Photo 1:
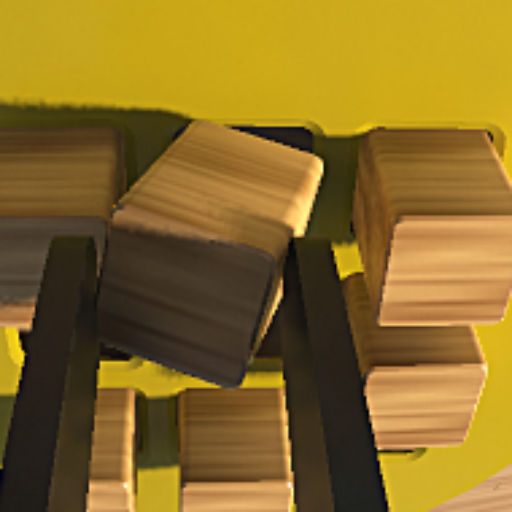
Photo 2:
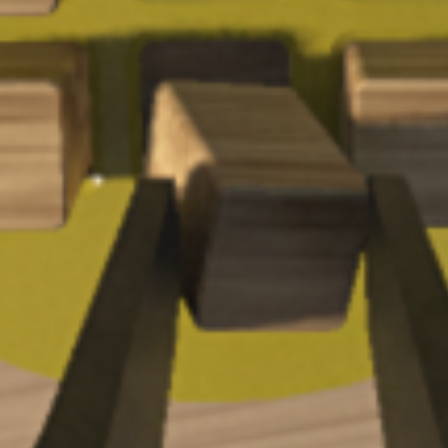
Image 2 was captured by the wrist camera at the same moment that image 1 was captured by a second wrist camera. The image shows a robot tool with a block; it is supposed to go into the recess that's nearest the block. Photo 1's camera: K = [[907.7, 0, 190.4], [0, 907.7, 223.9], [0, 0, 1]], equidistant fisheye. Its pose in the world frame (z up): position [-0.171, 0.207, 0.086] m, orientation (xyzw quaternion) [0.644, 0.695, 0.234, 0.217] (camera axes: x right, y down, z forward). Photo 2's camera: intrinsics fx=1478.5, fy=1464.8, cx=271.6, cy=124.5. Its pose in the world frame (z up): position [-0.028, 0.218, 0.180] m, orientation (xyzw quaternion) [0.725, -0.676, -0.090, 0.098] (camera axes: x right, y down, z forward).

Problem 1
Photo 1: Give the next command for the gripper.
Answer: Tilt the block's tail end 16 deg to the right and 13 deg further from the camera, pivoting on its leading end. Roll it 10 deg anticlockwise, as seen from its tail end. Move the block 3 mm further from the camera. Then guide it straight in.
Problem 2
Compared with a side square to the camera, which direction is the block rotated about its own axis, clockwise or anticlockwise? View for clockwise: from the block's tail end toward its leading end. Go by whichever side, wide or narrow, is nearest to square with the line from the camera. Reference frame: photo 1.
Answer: Anticlockwise
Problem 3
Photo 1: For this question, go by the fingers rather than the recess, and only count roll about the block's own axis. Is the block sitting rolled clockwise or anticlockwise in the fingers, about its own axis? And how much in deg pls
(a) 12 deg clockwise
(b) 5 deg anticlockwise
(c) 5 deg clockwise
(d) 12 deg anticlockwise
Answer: a
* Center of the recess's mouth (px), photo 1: [242, 188]
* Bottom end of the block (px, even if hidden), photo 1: [243, 197]
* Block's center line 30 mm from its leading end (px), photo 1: [185, 288]
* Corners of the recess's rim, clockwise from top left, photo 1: [172, 129], [315, 129], [305, 242], [174, 242]
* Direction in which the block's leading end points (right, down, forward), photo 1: [0.30, -0.42, 0.86]
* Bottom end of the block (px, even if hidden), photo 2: [215, 148]
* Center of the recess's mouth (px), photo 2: [215, 114]
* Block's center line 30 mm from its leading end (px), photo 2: [277, 249]
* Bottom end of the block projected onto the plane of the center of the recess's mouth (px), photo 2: [217, 135]
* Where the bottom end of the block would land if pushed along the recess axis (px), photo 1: [241, 171]
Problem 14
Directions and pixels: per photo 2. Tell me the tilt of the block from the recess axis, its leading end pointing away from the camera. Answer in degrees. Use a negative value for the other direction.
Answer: -9
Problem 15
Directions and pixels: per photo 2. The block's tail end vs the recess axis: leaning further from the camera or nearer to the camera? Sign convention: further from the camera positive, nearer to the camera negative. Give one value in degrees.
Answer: 9
